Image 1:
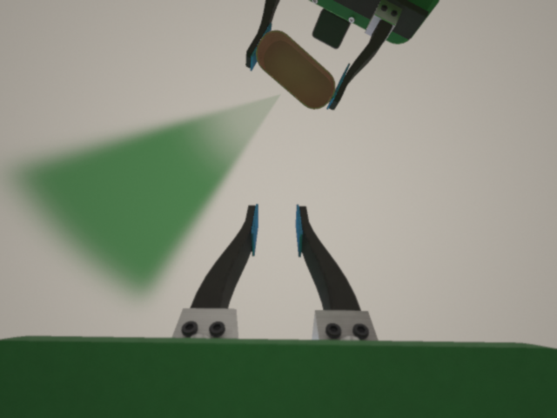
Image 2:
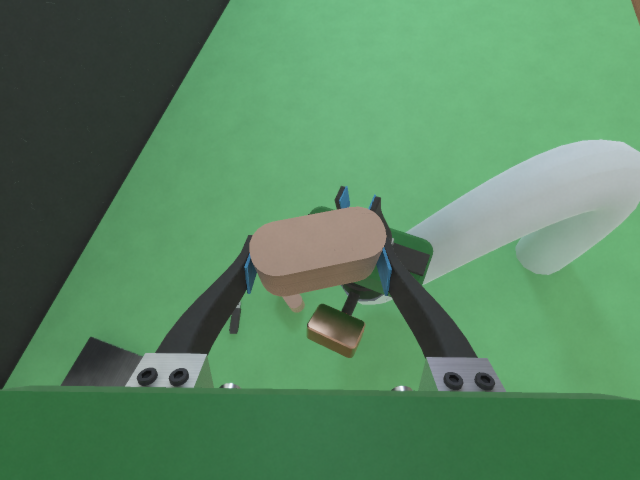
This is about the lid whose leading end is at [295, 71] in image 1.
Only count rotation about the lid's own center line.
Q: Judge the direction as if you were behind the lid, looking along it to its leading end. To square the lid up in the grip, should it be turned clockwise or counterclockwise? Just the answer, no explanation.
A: clockwise
